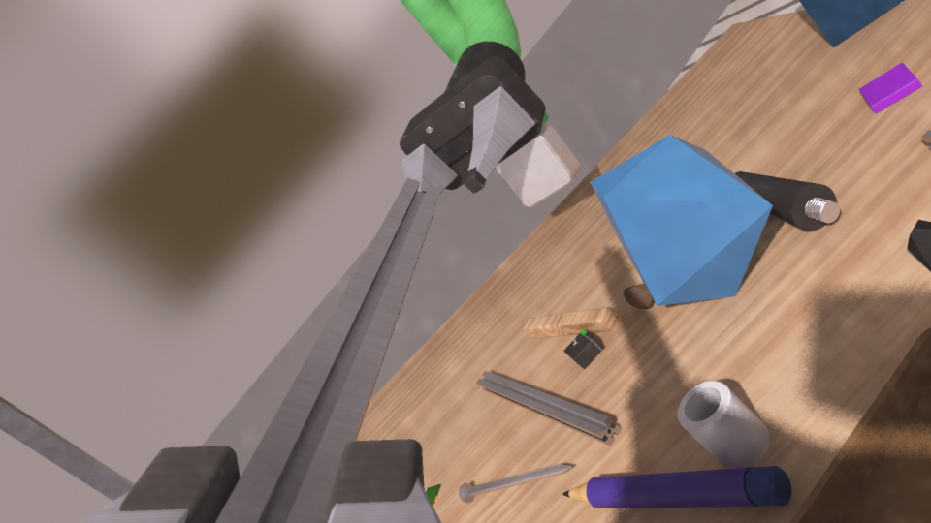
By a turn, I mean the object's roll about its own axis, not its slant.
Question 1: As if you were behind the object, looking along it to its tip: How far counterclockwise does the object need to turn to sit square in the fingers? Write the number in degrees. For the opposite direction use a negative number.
19
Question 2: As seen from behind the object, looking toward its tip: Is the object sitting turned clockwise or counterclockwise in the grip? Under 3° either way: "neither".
clockwise
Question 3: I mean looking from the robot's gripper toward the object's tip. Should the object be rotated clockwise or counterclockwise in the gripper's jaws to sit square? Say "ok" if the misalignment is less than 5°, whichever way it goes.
counterclockwise
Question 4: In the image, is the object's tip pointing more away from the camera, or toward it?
away
